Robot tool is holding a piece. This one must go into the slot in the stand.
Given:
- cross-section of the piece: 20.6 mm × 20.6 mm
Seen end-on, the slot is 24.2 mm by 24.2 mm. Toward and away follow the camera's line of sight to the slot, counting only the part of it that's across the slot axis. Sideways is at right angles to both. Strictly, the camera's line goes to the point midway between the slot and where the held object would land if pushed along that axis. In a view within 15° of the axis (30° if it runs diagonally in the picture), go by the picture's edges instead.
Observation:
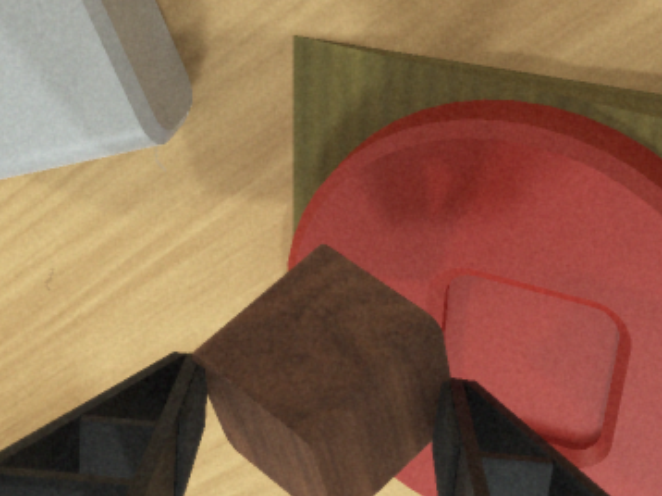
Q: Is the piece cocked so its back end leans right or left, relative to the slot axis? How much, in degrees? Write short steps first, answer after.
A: Leading end at [389, 332]
20 mm back along its center line: [271, 439]
If it were straight, that would be at [321, 429]
The difference has a component of 42.2 px left
At about 8.76 px/mm, that's 42.2 / 8.76 = 4.8 mm
Its back end leans asin(4.8 / 20) = 14° that way, so its leading end points right
=> left, 14°

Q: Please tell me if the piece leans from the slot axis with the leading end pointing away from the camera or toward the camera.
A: toward

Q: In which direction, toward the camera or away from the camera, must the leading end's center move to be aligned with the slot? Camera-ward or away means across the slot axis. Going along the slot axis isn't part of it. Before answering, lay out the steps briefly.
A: Leading end at [389, 332], slot at [520, 371]
Gap along the axis ≈ 17.1 mm
Pushed straight in, it lands at [439, 263]
Its miss has a component of 48.7 px toward the camera
Scale that way ≈ 5.93 px/mm
Offset = 48.7 / 5.93 = 8.2 mm
=> away

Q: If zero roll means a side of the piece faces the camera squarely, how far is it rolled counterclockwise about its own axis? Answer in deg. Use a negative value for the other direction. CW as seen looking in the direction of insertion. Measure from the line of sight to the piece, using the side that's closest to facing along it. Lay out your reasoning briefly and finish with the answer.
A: Across its leading end, its midline runs from [331, 292] to [451, 375]
Square to the camera, that would run from [333, 269] to [445, 395]
So it's rolled about 33° counterclockwise
=> 33

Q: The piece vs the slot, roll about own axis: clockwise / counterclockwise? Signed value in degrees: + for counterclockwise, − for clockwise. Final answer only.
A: 0

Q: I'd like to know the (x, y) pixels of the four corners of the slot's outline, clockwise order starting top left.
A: [442, 274], [620, 321], [593, 463], [431, 415]

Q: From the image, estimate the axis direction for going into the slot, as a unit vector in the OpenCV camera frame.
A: [0.37, -0.59, 0.72]

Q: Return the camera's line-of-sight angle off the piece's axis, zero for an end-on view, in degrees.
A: 69°

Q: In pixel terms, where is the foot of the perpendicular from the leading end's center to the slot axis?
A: [478, 446]
